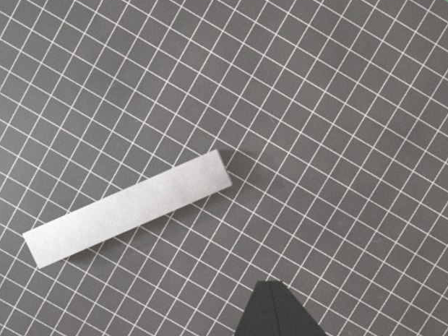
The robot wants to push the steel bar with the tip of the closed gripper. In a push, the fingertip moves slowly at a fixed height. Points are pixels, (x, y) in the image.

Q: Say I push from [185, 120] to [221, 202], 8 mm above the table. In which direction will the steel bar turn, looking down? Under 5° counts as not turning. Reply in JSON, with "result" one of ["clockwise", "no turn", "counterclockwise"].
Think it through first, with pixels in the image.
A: In the image, it goes mostly down.
The center of mass is at [130, 207].
The push's line passes right of the center of mass.
Pushing down, right of the center of mass, turns it clockwise.
Answer: {"result": "clockwise"}
